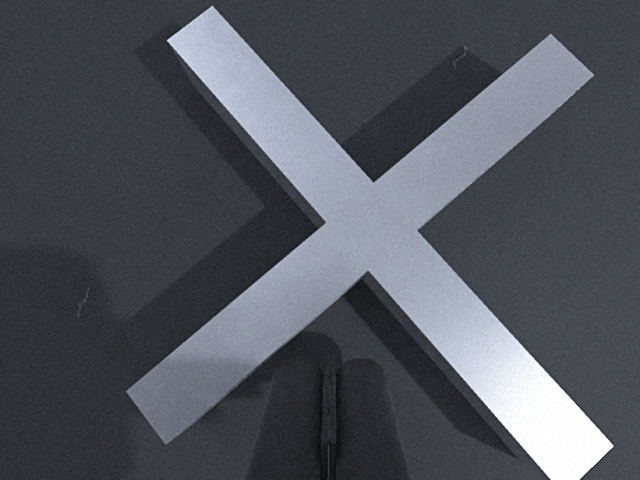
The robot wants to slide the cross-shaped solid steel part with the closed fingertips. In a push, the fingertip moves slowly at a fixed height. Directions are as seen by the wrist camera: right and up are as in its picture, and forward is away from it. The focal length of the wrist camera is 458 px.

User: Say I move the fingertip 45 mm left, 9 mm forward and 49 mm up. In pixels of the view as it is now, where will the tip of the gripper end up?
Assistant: [172, 197]

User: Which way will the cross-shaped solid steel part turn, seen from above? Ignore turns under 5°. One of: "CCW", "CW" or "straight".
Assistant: CW
